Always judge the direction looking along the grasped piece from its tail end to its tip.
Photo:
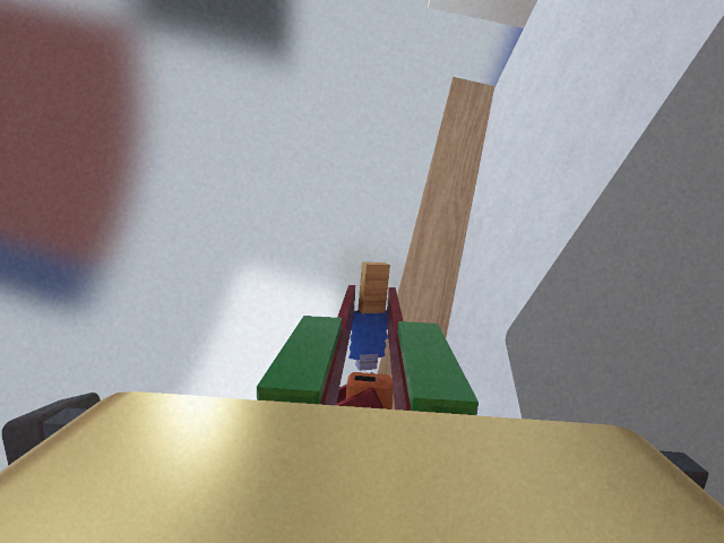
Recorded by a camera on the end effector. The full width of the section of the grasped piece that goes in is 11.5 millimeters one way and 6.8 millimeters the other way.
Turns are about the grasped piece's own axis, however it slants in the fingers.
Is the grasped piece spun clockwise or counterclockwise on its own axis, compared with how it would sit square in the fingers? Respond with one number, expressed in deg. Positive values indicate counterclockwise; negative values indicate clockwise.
22

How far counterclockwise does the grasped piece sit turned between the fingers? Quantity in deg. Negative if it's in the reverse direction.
22
